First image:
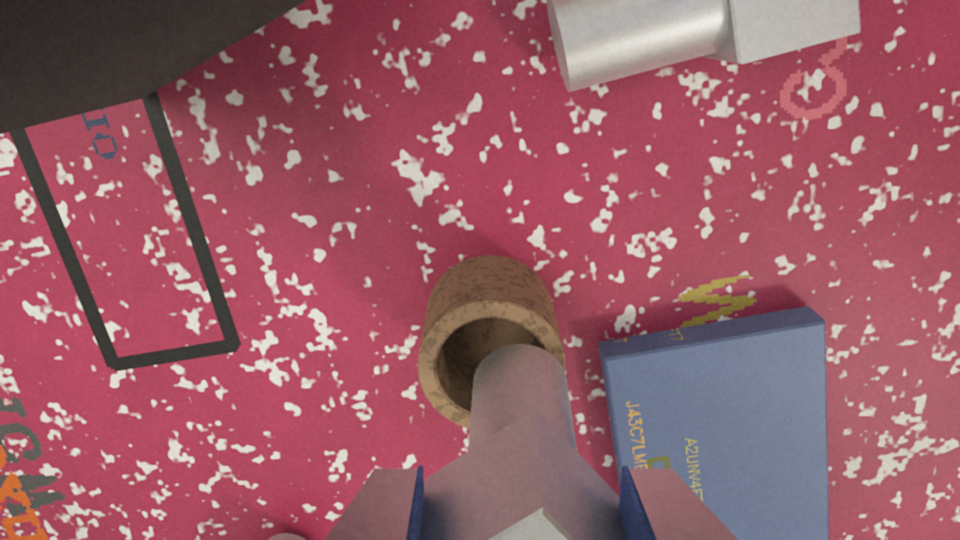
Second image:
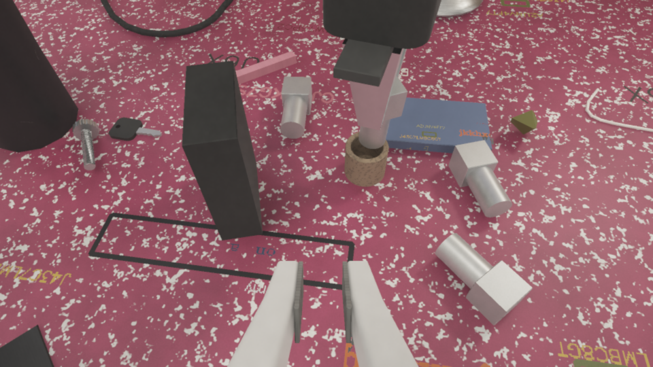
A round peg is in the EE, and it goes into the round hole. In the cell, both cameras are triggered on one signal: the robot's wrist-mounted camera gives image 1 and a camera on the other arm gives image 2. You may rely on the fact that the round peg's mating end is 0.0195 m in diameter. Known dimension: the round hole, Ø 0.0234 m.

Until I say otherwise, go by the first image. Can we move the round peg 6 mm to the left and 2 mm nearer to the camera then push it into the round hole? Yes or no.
No. Tilt the round peg's tail end 2 deg to the right and 3 deg nearer to the camera, pivoting on its tip. Then make that move, and guide it straight in.
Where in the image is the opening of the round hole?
[491, 369]
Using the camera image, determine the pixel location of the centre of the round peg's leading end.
[519, 384]
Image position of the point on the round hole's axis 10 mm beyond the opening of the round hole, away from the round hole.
[492, 394]
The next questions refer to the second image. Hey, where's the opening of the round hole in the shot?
[367, 146]
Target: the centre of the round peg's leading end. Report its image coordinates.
[372, 138]
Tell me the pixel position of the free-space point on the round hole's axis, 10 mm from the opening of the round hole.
[367, 136]
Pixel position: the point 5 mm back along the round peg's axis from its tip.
[372, 134]
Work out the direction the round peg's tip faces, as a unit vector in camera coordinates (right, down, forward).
[-0.03, 0.56, 0.83]
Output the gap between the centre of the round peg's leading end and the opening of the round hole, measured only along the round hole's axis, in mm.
3 mm
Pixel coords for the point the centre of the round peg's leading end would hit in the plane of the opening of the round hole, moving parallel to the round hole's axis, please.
[371, 141]
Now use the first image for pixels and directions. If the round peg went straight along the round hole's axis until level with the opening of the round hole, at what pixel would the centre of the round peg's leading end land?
[519, 377]
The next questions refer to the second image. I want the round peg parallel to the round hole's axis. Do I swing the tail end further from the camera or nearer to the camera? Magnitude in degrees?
further, 3 deg
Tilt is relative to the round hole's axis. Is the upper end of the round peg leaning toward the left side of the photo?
No
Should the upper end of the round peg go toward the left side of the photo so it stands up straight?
Yes
